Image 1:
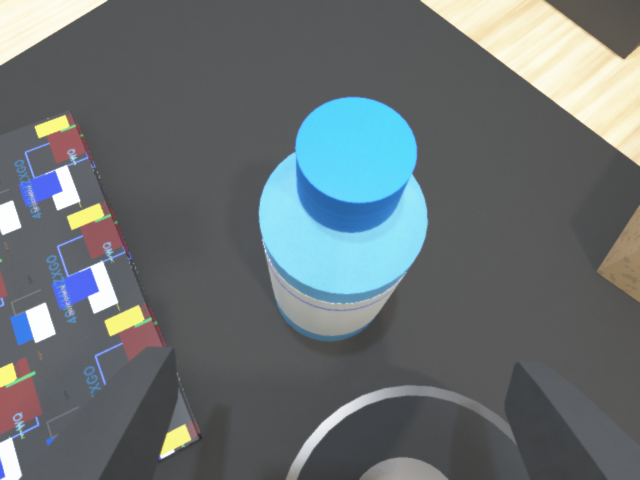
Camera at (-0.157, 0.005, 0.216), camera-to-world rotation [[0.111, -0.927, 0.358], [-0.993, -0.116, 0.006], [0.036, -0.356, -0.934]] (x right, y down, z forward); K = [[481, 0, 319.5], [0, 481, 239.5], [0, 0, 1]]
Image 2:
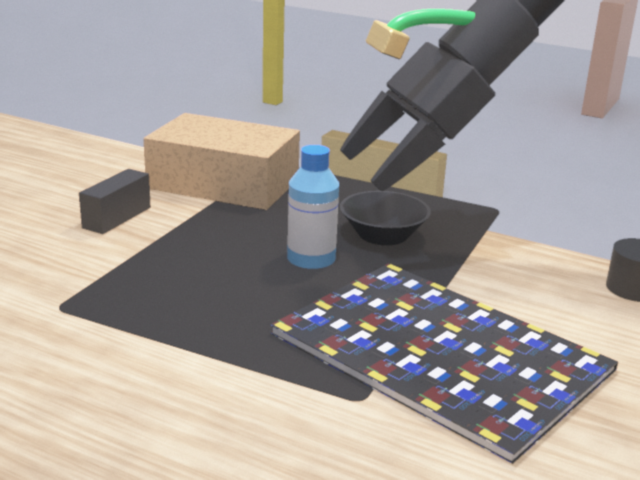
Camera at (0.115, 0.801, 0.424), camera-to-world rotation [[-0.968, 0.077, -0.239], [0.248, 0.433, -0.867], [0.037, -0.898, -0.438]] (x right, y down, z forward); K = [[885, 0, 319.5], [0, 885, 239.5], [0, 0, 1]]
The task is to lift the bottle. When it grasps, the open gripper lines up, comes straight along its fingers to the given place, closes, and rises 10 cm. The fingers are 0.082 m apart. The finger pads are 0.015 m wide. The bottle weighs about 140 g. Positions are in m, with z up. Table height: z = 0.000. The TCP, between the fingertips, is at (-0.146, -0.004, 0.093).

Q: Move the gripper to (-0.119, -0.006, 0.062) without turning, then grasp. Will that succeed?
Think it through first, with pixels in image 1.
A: Open fingertips: (223, 296) and (473, 306)
Their height above the table: 0.062 m
Way in: clear.
The fingers overlap it by 0.012 m from their tips.
They meet a corner or a slope.
That's too steep for friction to hold.
Answer: No.

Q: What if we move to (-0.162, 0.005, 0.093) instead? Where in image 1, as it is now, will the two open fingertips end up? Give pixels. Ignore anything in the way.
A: (123, 438) and (474, 451)

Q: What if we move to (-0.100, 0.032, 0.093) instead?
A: (81, 187) and (375, 201)

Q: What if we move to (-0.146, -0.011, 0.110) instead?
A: (190, 366) and (571, 381)

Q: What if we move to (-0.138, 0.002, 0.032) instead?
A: (205, 365) and (426, 374)

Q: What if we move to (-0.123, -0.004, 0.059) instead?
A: (217, 310) and (465, 321)

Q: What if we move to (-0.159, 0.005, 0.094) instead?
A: (124, 423) and (474, 436)

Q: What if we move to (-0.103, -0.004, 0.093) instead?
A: (211, 211) and (505, 224)
